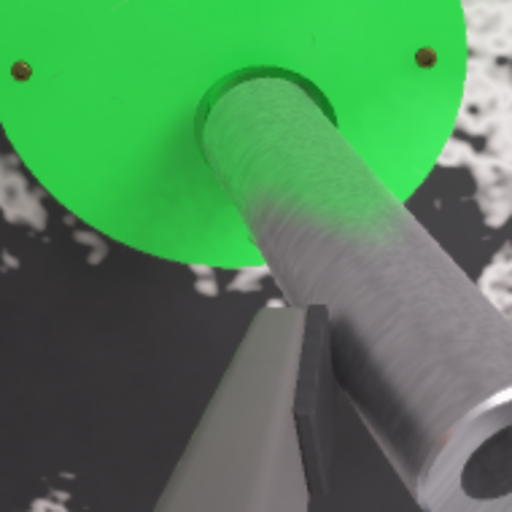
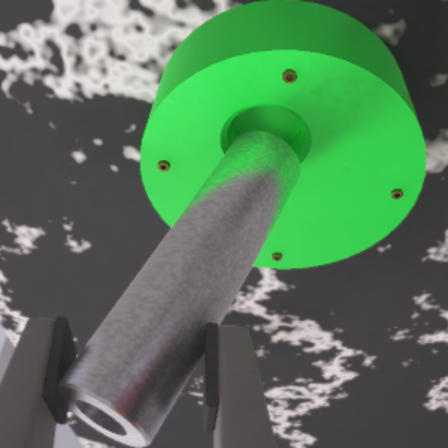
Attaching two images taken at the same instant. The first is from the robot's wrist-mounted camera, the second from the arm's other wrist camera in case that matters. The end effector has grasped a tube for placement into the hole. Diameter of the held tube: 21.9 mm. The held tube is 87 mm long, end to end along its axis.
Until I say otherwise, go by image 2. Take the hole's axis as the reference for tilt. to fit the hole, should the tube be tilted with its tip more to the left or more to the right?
left
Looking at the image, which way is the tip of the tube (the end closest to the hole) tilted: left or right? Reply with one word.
right
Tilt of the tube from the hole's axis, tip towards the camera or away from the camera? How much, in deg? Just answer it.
Away, 2 degrees
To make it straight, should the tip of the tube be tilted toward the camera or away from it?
The tip should be tilted 2° toward the camera.
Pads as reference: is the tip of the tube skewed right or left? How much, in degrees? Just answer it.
Right, 26 degrees
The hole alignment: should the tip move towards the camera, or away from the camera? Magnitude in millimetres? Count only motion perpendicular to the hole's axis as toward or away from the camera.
Towards, 3.0 mm
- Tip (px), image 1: (261, 133)
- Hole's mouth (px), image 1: (265, 131)
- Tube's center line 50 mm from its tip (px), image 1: (372, 288)
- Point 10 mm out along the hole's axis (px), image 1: (263, 158)
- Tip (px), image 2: (265, 162)
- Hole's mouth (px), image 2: (265, 141)
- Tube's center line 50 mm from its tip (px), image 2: (185, 288)
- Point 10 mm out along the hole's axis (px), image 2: (265, 163)
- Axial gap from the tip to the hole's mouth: 6.1 mm
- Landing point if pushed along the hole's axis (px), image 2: (265, 149)
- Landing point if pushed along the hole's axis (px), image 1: (262, 117)
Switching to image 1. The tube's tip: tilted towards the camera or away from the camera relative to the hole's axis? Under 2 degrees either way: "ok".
Away
